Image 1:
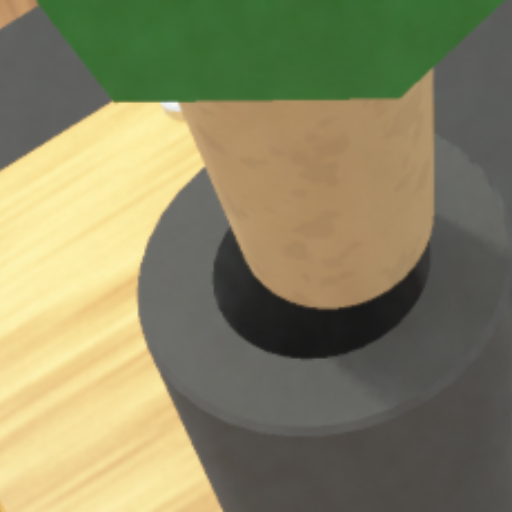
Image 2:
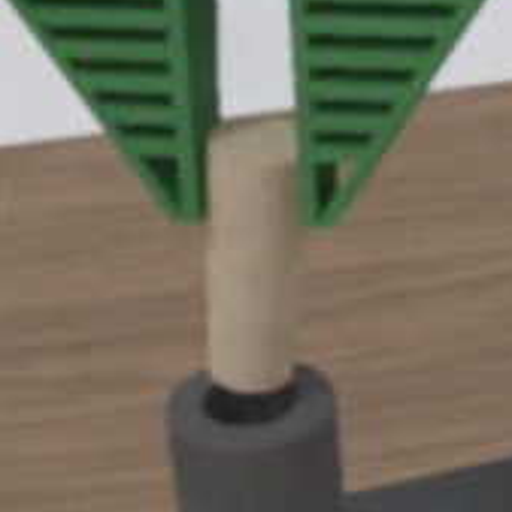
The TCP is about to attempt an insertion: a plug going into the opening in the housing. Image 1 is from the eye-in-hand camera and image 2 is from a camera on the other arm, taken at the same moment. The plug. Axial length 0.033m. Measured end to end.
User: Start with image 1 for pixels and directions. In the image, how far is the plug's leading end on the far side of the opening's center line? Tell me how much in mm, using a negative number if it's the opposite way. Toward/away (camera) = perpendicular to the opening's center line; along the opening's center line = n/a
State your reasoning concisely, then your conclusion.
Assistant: Image 1: leading end at [335, 218], opening at [320, 264]
Image 2: leading end at [251, 369], opening at [250, 400]
Let g be the gap along the axis, d the offset away from image 1's camera, and s the offset to the right in image 1
s ≈ 1.3 mm
In image 1 it looks 2.1 mm out along the axis: 0.61 g + 0.79 d - 0.01 s = 2.1
In image 2 it looks 4.0 mm out along the axis: 0.85 g + 0.11 d + 0.52 s = 4.0
Solving: g = 4.0 mm, d = -0.4 mm
So: -0.4

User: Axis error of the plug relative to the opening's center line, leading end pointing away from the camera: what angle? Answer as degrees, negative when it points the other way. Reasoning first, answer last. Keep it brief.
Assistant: If it were straight, the plug would be seen about 40° from end-on
It's seen about 32° from end-on
Its top leans 40 - 32 = 8° closer to the camera, so its leading end points farther from the camera
So: 8
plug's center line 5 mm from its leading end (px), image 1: [323, 164]
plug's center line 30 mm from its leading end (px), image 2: [259, 164]
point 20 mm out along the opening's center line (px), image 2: [235, 265]
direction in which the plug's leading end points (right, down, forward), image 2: [-0.07, 0.85, 0.52]
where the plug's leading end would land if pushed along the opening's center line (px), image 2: [254, 394]
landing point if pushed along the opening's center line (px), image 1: [343, 263]
